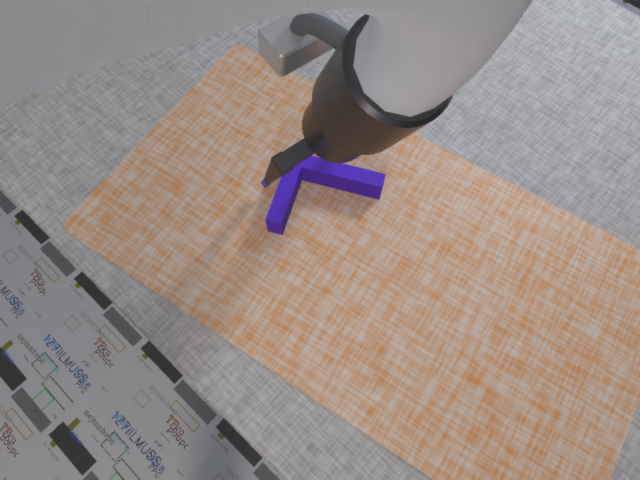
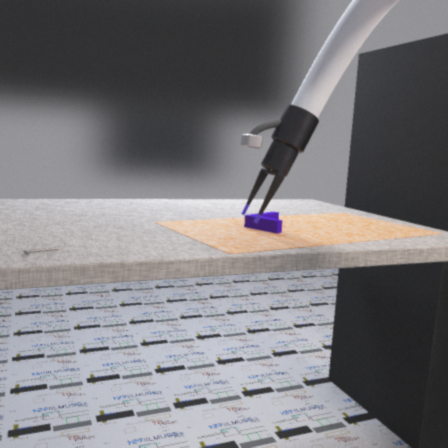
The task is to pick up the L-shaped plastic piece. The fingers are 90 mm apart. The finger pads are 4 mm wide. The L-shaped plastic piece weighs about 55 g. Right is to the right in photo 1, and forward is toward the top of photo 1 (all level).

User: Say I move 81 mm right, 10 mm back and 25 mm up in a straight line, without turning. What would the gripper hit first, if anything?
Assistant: The L-shaped plastic piece
